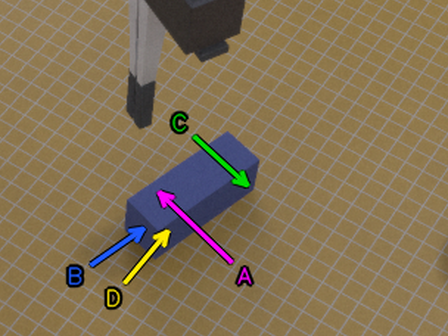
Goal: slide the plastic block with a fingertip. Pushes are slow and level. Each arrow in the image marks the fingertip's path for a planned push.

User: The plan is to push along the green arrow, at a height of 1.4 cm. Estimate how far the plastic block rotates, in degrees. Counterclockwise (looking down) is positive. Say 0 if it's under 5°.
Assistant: -38
